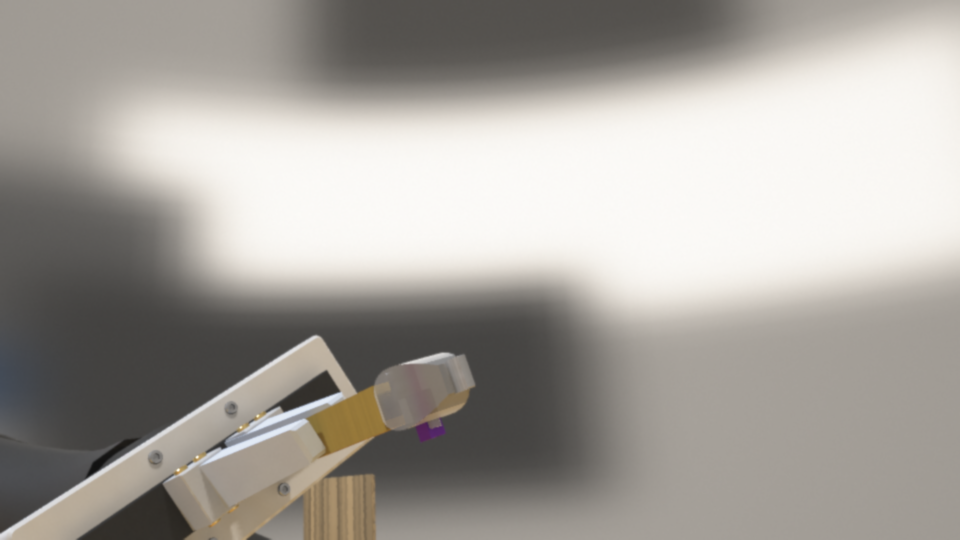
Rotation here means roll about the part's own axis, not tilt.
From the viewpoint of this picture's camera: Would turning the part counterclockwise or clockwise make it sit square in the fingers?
Counterclockwise
